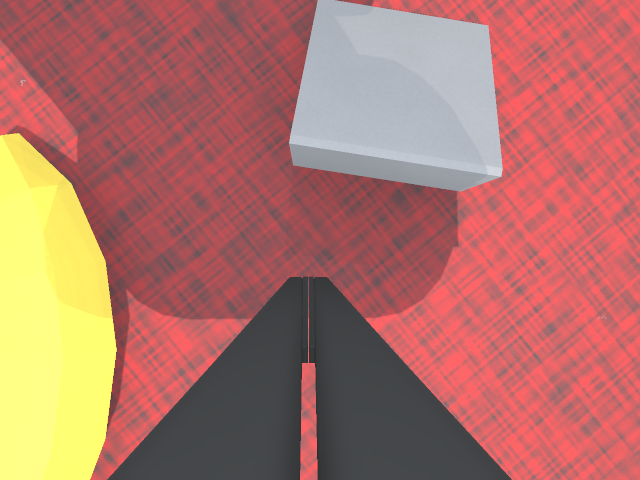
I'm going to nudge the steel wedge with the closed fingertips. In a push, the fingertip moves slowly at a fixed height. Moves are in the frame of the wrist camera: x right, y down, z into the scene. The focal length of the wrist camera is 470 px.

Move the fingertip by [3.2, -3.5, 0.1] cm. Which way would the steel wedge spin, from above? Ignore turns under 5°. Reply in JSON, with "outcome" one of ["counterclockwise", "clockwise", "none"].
{"outcome": "counterclockwise"}

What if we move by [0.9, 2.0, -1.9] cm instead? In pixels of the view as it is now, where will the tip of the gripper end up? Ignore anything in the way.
[349, 383]
